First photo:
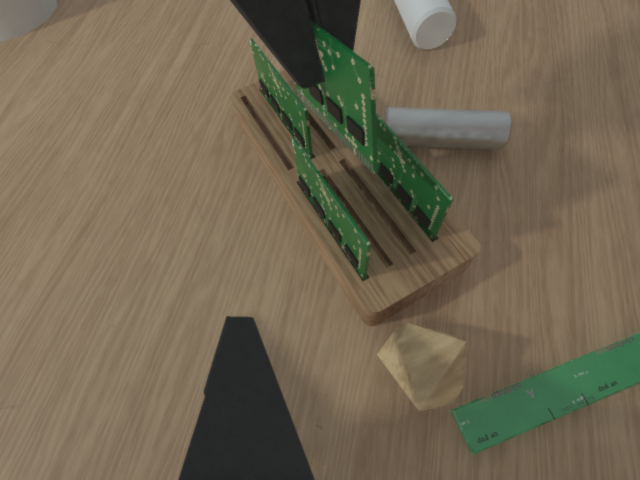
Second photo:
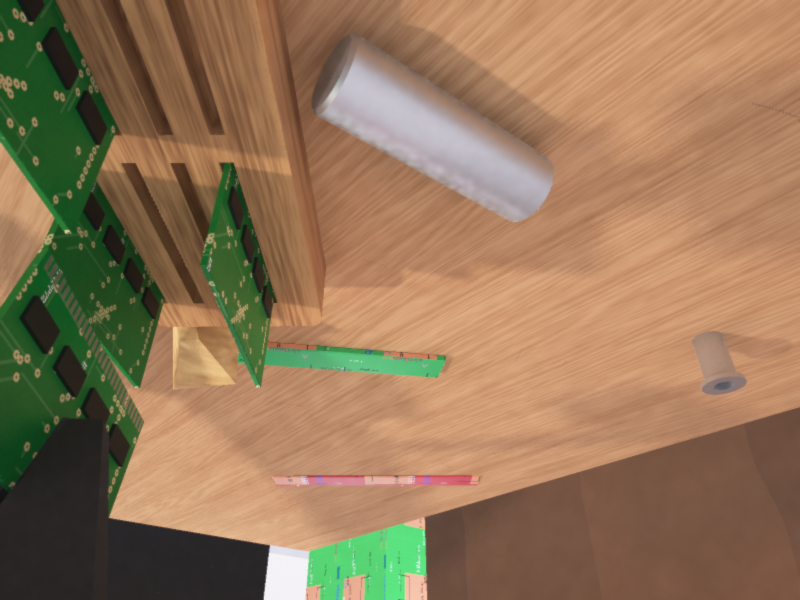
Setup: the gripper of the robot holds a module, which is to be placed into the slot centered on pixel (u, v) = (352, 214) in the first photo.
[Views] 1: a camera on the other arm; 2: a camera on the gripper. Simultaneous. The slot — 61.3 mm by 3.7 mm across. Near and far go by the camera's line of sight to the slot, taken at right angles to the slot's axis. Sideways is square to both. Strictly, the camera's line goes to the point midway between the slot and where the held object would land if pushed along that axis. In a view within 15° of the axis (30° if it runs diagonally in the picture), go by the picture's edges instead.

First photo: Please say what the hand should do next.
Swing the module's back end 6° right and 9° towards the camera, pivoting on its leading end. Shift the module 8.4 mm right and 11.7 mm towards the camera. Then slide it straight in.

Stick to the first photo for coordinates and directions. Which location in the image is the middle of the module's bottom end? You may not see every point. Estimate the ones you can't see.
(333, 129)

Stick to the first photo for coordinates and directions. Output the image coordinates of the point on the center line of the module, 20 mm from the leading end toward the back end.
(325, 81)

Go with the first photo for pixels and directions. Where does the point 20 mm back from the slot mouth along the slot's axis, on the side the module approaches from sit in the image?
(353, 190)

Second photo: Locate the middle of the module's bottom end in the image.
(100, 348)

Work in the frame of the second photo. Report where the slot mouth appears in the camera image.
(168, 243)

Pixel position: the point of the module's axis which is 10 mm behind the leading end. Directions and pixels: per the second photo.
(83, 383)

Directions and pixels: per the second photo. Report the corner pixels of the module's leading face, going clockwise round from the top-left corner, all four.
(43, 251), (51, 251), (143, 419), (137, 419)

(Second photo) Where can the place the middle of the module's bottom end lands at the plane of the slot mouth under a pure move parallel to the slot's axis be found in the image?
(147, 209)

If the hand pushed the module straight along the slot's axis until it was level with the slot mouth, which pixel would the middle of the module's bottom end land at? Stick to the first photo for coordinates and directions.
(335, 193)
